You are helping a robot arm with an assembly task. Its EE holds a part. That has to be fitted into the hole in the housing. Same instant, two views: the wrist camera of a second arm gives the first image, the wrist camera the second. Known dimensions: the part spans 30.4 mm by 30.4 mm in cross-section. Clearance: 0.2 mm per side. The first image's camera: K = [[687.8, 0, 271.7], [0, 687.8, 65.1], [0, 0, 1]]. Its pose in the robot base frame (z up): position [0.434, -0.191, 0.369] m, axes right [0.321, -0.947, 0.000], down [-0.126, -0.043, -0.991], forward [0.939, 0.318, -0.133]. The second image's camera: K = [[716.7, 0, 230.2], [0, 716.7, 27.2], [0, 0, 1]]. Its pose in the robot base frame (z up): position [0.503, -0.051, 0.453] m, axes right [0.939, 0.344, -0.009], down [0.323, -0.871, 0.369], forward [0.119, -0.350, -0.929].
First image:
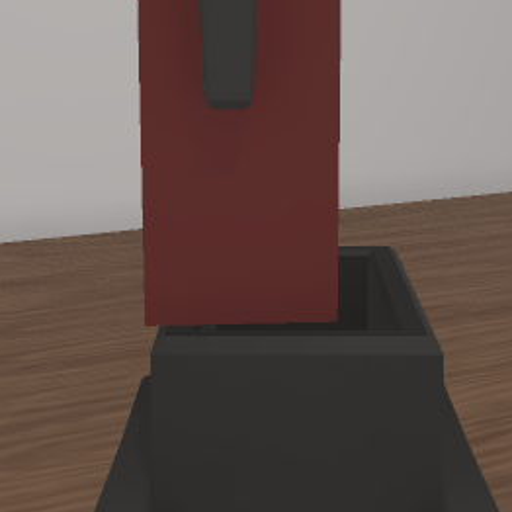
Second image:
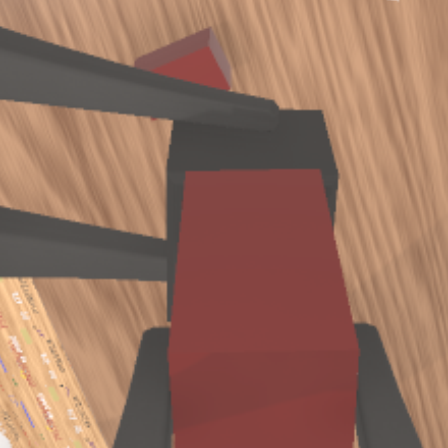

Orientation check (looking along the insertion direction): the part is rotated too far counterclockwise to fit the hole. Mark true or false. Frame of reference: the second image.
True

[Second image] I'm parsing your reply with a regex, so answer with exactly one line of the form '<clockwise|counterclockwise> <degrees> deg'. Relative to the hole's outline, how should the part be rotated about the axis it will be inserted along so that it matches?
clockwise 3 deg

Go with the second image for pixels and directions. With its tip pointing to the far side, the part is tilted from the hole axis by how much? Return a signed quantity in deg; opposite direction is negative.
0

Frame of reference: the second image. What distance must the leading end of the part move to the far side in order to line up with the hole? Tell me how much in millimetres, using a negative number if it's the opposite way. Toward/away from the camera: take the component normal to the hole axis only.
+9.4

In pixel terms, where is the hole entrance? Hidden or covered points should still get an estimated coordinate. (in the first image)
[294, 284]

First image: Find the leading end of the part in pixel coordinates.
[241, 282]

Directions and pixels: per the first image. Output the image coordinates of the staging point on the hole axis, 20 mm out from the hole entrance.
[294, 175]

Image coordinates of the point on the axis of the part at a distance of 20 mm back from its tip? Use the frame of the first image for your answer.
[241, 174]

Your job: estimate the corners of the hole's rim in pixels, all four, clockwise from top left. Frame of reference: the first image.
[215, 251], [368, 251], [395, 327], [199, 327]

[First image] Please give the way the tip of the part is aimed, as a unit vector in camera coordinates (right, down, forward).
[0.00, 0.99, 0.12]

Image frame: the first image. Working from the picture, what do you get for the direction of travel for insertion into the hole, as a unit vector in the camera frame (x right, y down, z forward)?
[0.00, 0.99, 0.12]

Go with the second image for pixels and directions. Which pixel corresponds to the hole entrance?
[249, 257]

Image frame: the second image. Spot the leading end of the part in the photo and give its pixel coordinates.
[253, 225]

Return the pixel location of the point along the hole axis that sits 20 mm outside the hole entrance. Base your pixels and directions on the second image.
[252, 320]

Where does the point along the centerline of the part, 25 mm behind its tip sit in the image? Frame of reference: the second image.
[257, 302]

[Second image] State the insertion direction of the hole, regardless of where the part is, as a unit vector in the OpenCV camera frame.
[0.00, -0.37, 0.93]

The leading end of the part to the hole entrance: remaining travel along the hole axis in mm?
0.1 mm

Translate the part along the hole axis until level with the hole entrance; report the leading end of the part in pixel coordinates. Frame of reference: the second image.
[253, 225]

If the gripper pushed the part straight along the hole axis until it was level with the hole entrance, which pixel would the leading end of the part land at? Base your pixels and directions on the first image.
[241, 283]
